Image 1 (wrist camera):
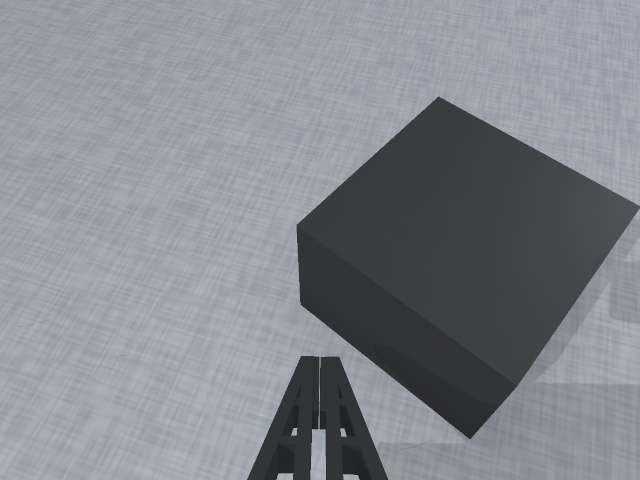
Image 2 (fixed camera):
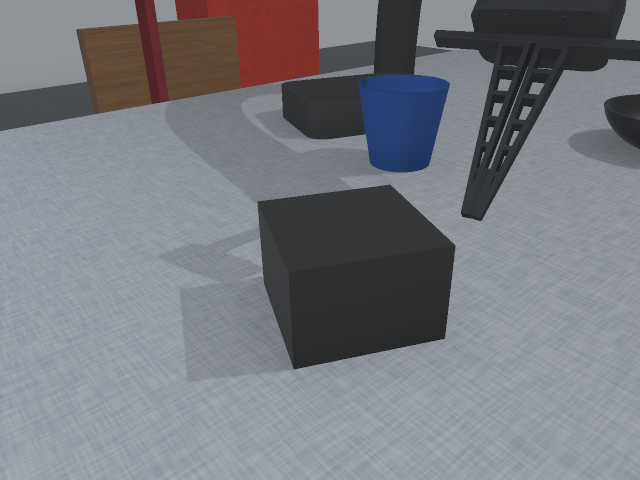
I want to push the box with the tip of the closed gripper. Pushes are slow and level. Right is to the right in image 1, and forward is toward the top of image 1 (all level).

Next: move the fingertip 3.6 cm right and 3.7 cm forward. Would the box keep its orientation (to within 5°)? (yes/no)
yes
